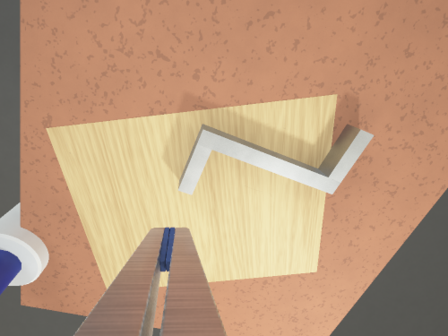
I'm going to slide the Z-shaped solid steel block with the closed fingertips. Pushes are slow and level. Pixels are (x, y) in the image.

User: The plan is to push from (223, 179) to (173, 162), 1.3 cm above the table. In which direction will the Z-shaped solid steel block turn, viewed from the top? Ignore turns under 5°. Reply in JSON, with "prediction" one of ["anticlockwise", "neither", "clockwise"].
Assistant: {"prediction": "clockwise"}
